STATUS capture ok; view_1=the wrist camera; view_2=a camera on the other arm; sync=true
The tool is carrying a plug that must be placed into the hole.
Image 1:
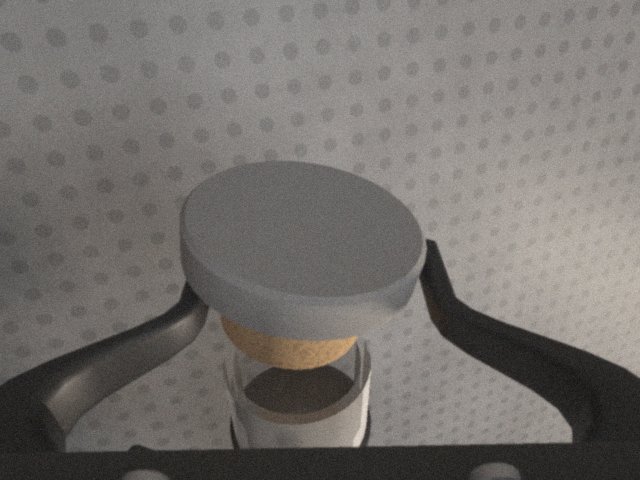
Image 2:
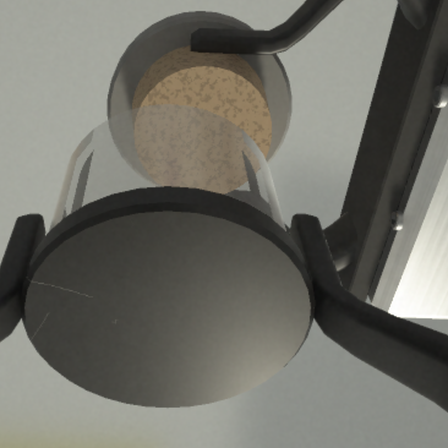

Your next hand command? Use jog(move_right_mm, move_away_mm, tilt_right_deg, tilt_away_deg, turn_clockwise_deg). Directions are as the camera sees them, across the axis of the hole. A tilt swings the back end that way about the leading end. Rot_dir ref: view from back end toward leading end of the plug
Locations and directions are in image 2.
jog(-7.9, -0.5, 0, -9, 0)
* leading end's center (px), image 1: (291, 312)
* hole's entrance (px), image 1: (297, 357)
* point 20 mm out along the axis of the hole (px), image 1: (294, 303)
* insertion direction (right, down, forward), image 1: [0.01, 0.81, 0.58]
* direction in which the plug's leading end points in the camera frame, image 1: [-0.15, 0.80, 0.58]
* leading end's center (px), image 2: (202, 135)
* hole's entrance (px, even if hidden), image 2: (167, 199)
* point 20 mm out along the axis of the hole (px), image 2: (167, 146)
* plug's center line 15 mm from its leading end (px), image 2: (199, 115)
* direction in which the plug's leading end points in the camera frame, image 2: [0.00, 0.46, -0.89]
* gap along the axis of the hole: 25 mm
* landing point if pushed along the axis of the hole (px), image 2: (209, 199)
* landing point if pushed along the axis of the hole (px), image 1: (295, 382)
